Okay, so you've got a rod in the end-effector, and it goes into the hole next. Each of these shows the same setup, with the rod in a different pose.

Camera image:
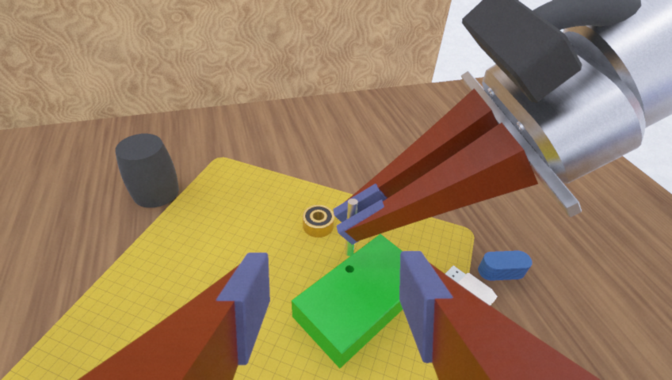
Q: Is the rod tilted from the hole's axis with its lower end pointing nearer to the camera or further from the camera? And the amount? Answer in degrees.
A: 8° nearer
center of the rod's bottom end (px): (349, 253)
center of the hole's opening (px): (349, 269)
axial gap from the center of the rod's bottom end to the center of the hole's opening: 14.5 mm

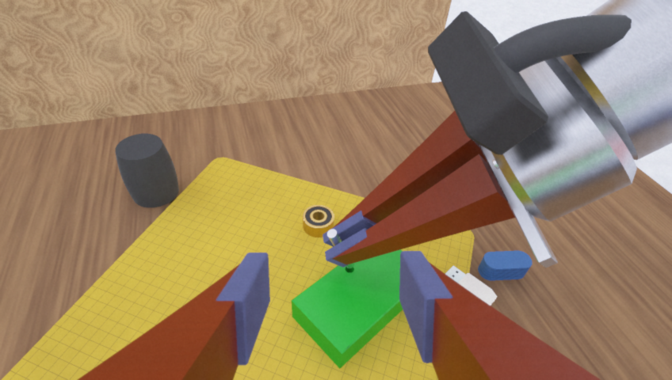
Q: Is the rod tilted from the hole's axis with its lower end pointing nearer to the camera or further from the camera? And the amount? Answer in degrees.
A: 12° further
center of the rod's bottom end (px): (350, 264)
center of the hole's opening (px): (349, 269)
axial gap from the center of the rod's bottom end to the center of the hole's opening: 4.1 mm

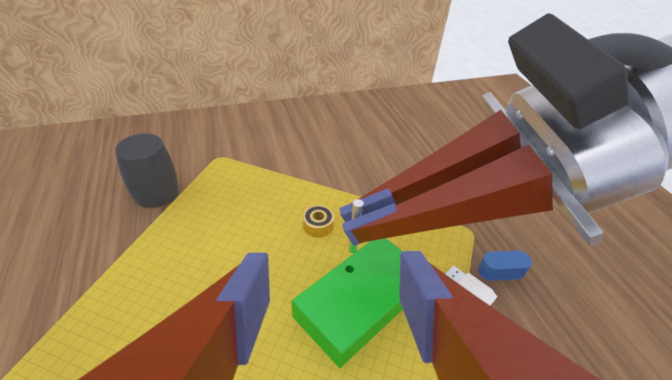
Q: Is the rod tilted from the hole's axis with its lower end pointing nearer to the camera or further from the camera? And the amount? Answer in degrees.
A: 0°
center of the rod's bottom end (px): (352, 249)
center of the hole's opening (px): (349, 269)
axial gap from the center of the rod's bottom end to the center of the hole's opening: 22.4 mm

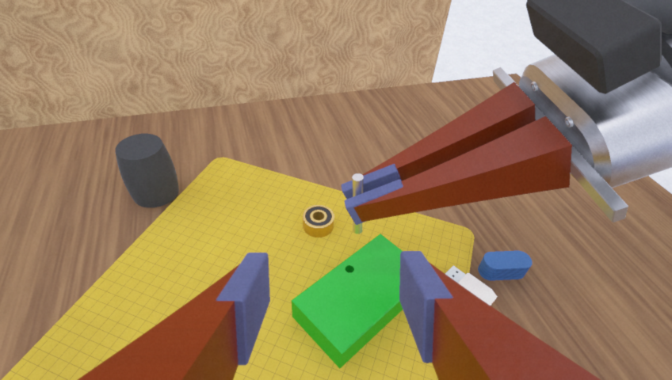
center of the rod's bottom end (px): (357, 230)
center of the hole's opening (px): (349, 269)
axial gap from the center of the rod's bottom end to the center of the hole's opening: 43.3 mm

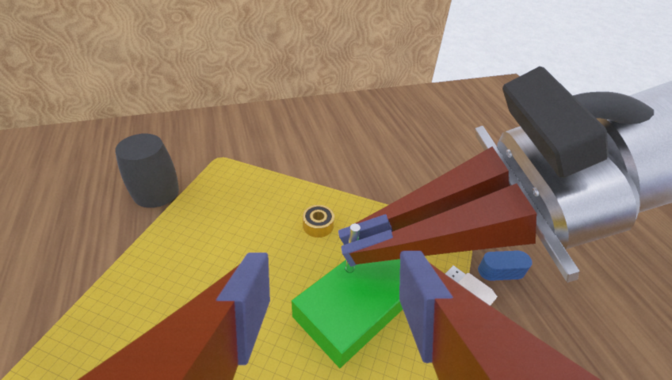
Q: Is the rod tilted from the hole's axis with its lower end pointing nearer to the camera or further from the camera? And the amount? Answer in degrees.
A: 0°
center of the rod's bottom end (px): (349, 268)
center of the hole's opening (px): (349, 269)
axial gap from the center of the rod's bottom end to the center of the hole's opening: 0.3 mm

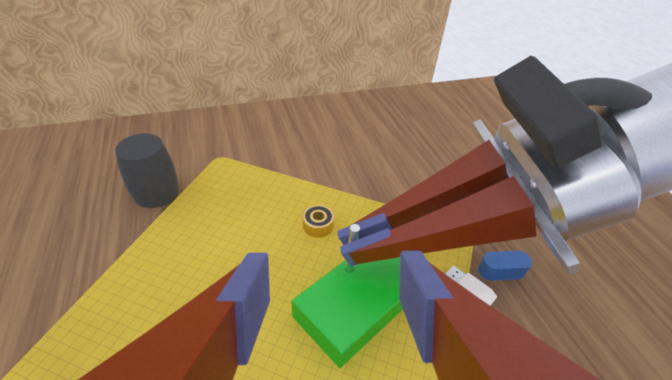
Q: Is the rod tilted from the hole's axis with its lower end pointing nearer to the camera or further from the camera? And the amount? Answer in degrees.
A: 0°
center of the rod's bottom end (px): (349, 268)
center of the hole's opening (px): (349, 269)
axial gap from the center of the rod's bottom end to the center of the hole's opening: 0.2 mm

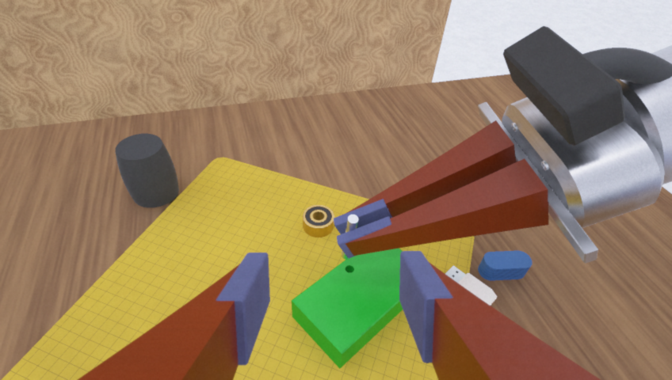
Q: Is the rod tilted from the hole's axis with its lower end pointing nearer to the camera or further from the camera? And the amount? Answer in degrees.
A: 9° further
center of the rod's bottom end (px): (346, 255)
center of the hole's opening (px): (349, 269)
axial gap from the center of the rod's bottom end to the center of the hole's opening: 18.7 mm

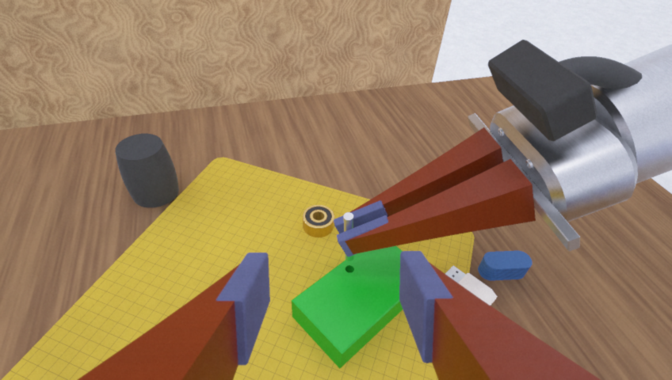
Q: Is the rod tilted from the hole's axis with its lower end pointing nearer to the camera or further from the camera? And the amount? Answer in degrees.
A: 3° further
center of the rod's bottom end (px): (349, 257)
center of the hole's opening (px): (349, 269)
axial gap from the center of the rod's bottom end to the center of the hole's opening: 9.4 mm
